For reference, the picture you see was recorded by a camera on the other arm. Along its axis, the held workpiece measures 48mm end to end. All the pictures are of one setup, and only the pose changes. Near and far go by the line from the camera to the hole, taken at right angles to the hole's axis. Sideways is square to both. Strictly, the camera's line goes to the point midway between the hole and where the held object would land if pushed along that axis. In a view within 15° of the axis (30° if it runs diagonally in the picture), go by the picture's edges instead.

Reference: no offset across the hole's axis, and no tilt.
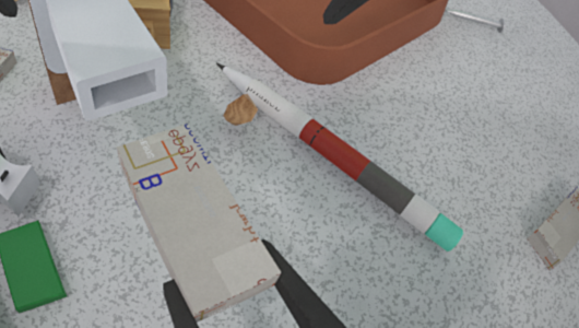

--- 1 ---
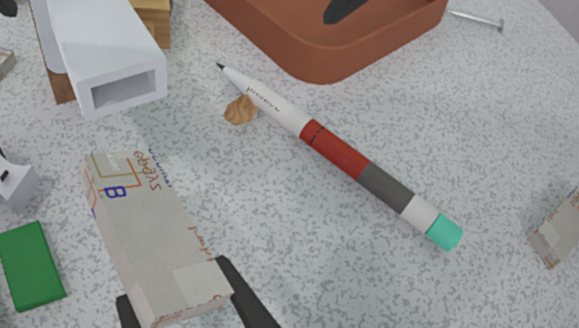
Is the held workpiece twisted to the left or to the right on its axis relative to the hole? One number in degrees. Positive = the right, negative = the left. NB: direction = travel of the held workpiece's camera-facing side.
21
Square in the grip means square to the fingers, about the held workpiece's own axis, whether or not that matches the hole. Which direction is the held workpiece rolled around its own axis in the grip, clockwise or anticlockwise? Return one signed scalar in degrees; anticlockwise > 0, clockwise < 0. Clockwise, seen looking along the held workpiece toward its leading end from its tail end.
-21
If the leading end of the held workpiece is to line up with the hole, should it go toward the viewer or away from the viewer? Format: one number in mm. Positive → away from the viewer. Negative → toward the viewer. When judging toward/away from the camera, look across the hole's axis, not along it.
-3

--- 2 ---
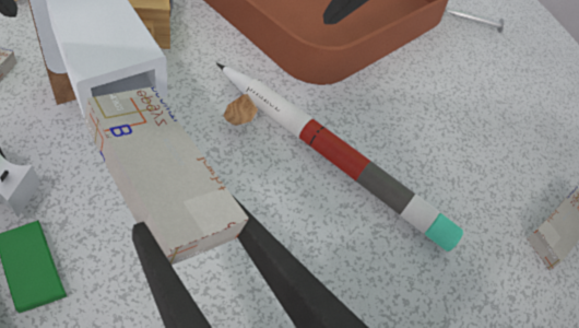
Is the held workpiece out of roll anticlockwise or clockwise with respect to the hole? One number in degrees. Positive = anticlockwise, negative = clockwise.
-14
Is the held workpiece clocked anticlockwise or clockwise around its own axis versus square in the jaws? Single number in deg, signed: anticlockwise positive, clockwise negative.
0
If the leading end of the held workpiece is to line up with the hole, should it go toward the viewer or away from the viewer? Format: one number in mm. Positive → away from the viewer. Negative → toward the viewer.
6

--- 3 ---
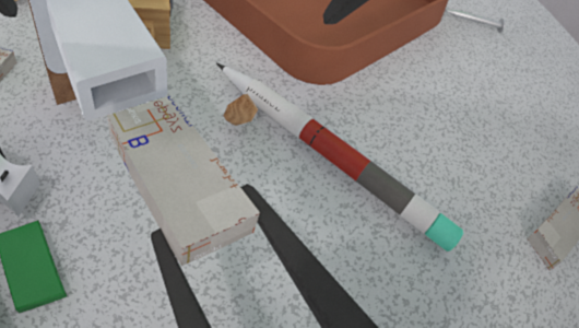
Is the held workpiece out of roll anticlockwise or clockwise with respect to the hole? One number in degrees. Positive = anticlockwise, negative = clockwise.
-3
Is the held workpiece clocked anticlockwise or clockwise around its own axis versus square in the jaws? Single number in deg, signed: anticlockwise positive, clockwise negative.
-16
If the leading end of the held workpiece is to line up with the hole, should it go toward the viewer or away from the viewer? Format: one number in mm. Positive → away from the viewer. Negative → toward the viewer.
-4

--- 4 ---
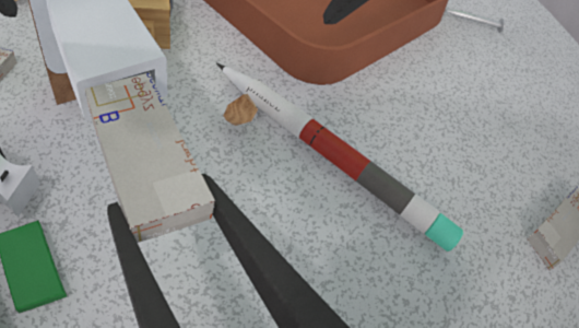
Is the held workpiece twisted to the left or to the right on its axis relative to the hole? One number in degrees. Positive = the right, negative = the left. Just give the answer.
1
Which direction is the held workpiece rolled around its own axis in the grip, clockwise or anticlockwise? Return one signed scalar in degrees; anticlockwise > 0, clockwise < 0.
5
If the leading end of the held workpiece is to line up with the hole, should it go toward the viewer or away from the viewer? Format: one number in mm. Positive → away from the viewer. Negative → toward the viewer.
2

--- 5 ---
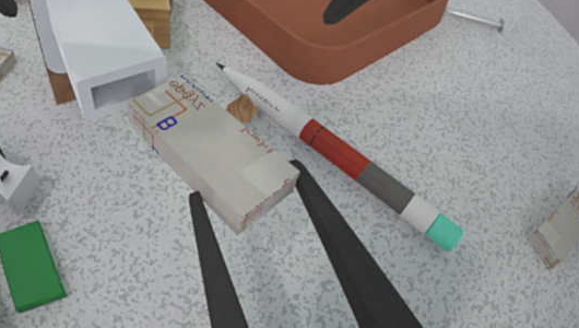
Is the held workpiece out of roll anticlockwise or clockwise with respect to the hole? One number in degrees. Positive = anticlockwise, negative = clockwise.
-2
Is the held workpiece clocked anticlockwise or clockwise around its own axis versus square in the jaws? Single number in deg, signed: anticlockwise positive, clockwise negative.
-9
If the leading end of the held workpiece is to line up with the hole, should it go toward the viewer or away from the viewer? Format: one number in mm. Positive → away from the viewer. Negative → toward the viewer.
-3

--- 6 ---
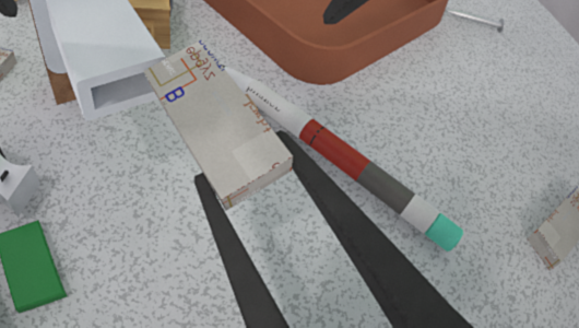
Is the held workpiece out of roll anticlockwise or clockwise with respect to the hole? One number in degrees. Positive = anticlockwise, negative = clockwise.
16
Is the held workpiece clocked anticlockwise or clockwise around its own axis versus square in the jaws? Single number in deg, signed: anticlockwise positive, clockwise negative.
0

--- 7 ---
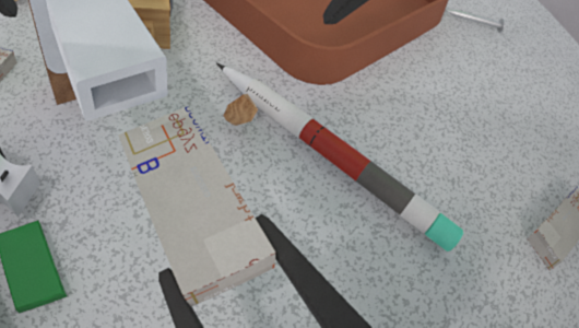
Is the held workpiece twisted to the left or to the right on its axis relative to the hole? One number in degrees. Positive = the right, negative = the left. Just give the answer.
-10
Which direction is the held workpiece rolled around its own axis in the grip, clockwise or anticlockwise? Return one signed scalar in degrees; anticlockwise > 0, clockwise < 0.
-5
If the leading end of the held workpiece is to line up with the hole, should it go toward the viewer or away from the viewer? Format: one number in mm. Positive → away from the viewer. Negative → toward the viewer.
1
